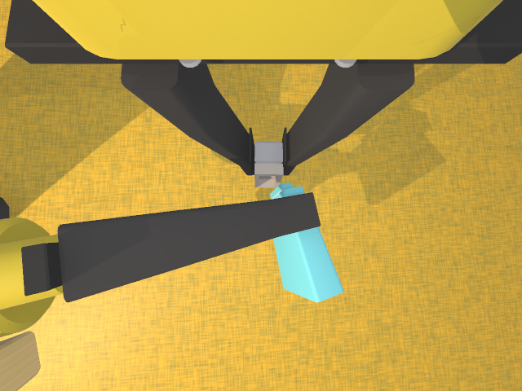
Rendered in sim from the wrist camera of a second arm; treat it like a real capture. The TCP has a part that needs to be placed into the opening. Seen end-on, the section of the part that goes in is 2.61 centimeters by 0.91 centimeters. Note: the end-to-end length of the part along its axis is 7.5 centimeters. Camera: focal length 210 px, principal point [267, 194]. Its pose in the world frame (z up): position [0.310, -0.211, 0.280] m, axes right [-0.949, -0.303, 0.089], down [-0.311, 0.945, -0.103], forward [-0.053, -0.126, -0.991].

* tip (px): [279, 188]
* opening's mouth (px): [267, 181]
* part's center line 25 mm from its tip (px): [288, 220]
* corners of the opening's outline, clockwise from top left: [259, 175], [278, 175], [274, 187], [258, 186]
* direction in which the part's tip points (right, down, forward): [-0.26, -0.94, 0.21]
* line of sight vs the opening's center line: 74°
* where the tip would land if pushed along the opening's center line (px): [279, 184]
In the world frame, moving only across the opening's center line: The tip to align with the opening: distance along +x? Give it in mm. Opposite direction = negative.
9.8
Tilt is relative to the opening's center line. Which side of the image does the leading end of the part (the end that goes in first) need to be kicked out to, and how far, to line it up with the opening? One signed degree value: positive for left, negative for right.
-15°
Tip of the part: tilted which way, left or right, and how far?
15° to the left
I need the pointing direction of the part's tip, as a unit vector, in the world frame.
[0.53, -0.84, -0.13]
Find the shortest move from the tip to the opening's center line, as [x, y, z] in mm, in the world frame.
[9.8, 2.2, 7.2]
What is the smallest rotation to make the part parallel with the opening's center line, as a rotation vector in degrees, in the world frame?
[-2, 1, -15]
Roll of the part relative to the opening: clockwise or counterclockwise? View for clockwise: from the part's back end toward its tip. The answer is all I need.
clockwise
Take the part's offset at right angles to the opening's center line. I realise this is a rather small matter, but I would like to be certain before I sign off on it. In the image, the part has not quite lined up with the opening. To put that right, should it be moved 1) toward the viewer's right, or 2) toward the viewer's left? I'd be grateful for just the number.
2
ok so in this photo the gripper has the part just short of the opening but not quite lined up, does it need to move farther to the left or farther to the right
farther to the left
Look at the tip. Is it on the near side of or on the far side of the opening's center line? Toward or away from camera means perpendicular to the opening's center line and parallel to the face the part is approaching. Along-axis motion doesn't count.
far side
